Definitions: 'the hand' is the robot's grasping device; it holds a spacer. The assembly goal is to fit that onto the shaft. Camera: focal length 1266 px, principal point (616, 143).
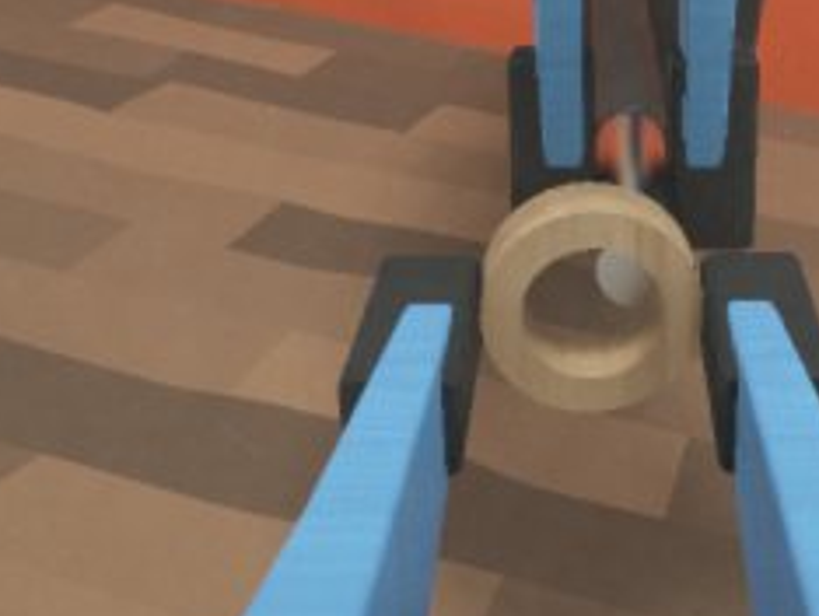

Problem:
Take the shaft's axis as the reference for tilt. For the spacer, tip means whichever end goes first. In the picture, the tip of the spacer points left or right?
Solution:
left
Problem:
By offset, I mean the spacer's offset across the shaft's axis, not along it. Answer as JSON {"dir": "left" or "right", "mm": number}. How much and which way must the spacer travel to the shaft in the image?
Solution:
{"dir": "right", "mm": 5.4}
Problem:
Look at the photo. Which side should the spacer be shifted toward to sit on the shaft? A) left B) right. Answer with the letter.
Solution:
B
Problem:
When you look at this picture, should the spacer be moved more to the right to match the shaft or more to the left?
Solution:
right
